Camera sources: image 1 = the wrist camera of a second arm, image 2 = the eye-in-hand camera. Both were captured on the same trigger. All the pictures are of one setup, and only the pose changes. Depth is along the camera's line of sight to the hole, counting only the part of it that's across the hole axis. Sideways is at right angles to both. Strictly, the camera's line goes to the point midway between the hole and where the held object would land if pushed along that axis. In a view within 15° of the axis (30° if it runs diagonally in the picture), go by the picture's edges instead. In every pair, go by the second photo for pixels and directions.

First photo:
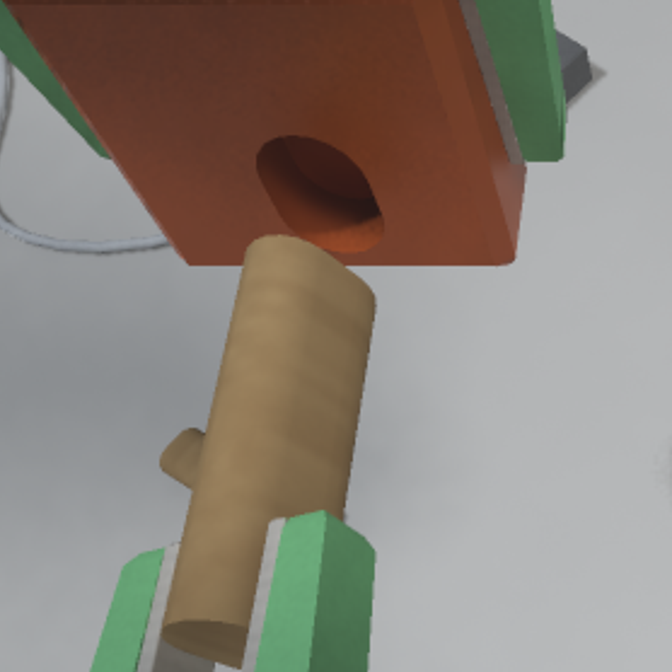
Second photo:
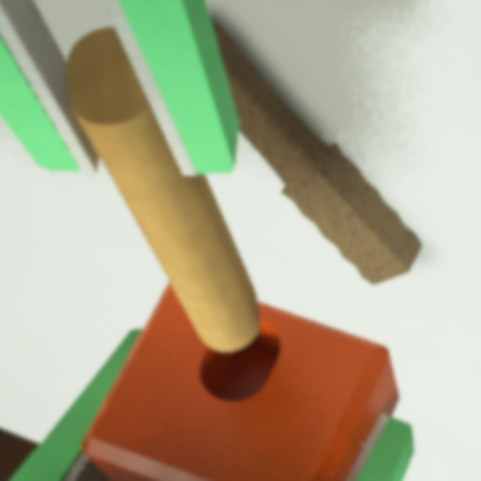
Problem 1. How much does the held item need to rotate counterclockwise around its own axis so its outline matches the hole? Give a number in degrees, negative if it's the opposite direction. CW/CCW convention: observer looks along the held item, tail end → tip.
-31
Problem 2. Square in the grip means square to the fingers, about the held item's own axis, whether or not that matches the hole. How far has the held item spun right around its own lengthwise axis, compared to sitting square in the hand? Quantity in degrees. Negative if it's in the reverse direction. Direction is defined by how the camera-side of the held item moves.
11
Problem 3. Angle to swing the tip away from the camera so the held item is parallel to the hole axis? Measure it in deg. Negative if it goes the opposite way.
2
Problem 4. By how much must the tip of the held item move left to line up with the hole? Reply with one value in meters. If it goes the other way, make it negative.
0.0015
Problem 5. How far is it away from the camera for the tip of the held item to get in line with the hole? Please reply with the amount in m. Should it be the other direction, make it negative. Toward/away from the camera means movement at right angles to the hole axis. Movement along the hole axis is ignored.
-0.0012
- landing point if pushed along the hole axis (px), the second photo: (245,348)
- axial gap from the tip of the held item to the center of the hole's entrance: 0.0098 m

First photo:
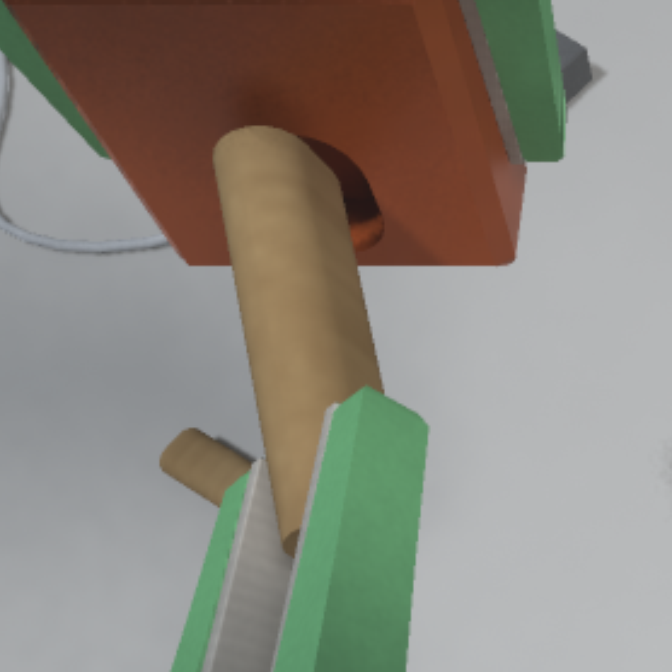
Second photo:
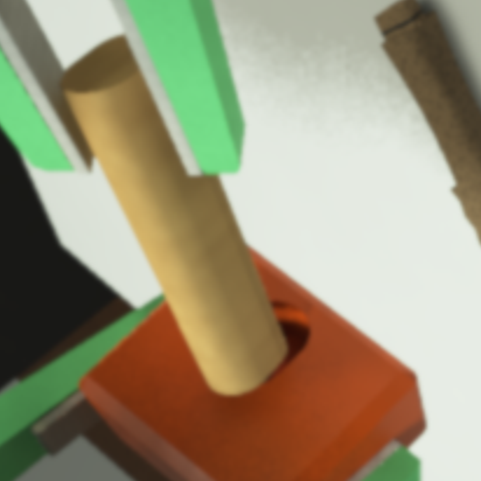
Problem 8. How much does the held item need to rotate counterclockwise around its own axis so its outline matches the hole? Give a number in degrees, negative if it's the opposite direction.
-14
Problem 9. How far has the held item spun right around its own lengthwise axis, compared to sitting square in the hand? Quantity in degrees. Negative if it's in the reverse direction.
-26
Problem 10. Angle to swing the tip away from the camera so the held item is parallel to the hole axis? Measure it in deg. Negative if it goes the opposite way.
18
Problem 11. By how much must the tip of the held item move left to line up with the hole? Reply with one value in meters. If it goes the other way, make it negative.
-0.0034
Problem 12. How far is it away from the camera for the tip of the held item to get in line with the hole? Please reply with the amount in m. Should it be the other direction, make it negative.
0.0038
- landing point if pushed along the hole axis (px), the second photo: (251,371)
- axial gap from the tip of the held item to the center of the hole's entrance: 0.0021 m
